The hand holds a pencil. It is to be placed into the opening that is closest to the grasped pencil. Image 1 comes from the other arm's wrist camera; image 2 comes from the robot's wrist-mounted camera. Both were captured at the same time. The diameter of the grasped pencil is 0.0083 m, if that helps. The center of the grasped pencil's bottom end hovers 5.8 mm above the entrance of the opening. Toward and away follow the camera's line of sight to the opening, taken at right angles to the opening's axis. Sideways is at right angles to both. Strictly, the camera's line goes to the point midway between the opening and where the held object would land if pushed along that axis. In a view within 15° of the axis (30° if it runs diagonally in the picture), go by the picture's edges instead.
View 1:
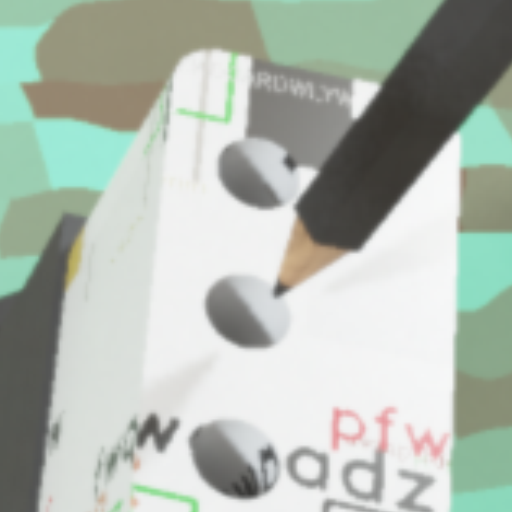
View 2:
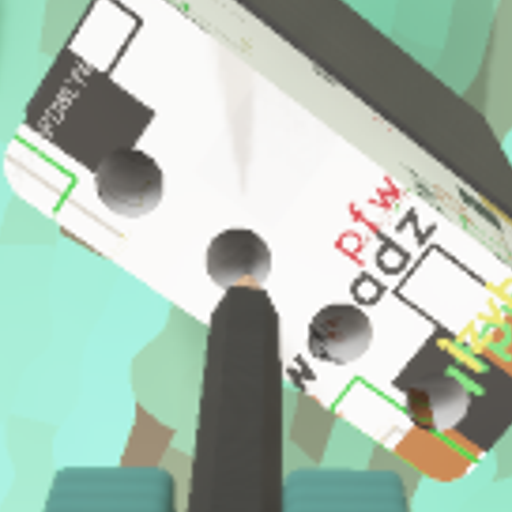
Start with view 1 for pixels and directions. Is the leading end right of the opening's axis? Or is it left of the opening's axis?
Right

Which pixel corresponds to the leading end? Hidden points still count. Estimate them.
(276, 294)

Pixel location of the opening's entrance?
(247, 311)

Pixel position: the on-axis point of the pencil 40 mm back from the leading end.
(457, 59)

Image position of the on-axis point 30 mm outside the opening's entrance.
(369, 150)

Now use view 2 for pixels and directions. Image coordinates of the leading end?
(248, 275)

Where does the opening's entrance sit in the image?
(238, 261)

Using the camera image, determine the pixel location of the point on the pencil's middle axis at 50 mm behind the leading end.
(238, 441)

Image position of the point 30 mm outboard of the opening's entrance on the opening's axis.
(232, 344)

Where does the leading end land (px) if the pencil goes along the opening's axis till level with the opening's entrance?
(248, 261)

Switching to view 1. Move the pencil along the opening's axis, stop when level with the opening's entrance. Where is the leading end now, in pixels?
(254, 322)

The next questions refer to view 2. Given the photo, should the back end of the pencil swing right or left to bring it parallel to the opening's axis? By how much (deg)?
0 degrees

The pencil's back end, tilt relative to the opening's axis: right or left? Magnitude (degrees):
0 degrees
